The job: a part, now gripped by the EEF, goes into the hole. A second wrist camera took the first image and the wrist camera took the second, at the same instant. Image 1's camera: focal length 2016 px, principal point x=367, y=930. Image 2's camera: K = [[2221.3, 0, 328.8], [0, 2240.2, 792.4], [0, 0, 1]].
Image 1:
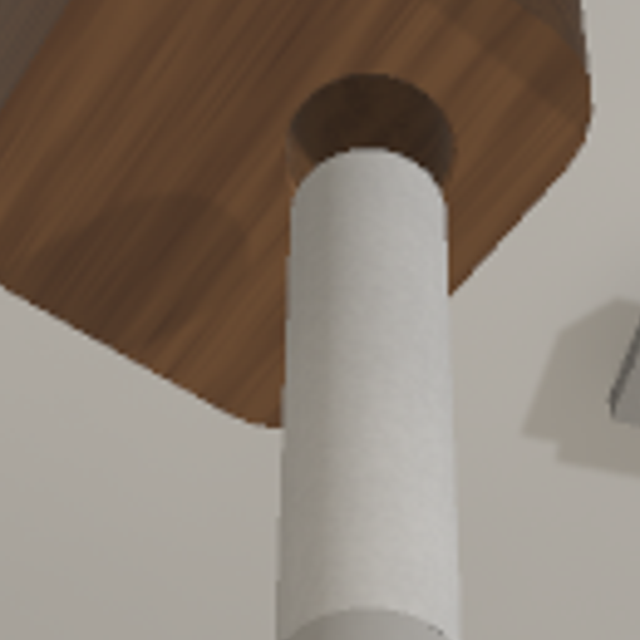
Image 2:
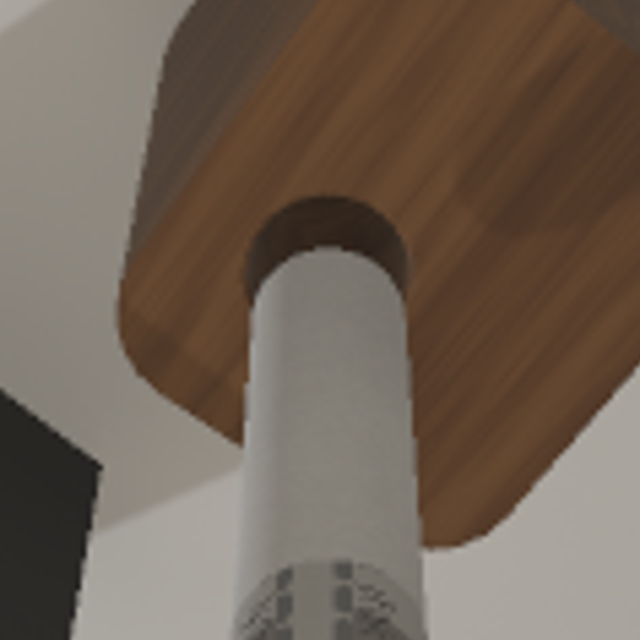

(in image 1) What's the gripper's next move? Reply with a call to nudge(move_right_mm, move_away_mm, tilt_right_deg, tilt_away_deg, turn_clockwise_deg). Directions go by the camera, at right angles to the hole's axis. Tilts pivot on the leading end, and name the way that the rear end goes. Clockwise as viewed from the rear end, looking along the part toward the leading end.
nudge(0.0, 0.2, 0, 0, 0)
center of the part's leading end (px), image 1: x=368, y=211
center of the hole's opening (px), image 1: x=368, y=155
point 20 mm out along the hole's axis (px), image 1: x=368, y=303
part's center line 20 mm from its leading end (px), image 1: x=368, y=370
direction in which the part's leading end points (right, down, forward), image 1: [0.00, -0.81, 0.59]
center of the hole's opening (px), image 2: x=328, y=276
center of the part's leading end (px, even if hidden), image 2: x=328, y=317
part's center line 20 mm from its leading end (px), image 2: x=328, y=425
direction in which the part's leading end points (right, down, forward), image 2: [0.00, -0.58, 0.82]
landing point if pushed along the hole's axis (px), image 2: x=328, y=278
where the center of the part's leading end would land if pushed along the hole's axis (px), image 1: x=368, y=153
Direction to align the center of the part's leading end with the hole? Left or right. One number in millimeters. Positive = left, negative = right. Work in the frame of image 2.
0.0
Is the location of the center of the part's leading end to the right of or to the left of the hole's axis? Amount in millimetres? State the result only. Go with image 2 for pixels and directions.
0.0 mm
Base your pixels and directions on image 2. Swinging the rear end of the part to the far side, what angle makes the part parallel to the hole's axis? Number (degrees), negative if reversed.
0
